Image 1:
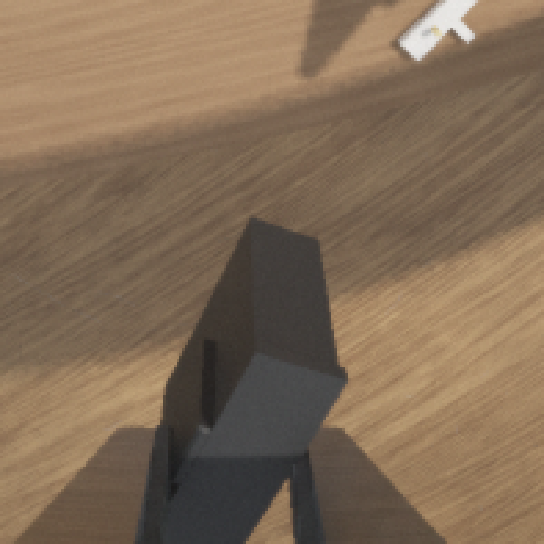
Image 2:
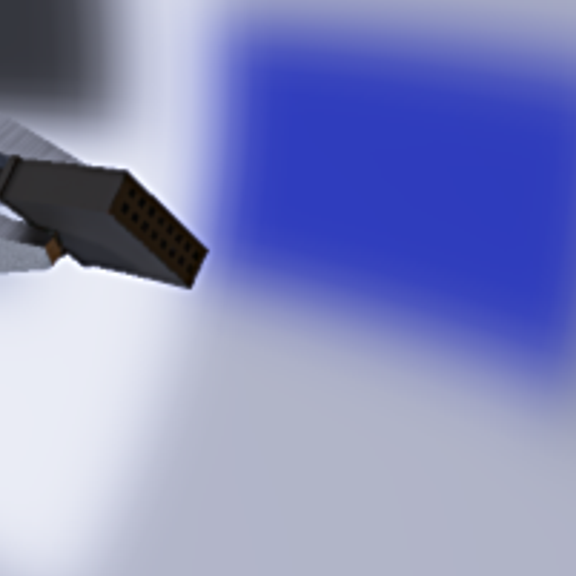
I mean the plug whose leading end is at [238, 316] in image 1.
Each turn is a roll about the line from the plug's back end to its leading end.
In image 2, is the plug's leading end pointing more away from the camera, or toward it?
toward
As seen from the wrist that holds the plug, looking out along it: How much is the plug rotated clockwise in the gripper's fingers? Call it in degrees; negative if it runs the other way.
+23
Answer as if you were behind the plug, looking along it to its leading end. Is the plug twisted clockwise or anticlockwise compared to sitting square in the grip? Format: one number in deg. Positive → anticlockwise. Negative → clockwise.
-23
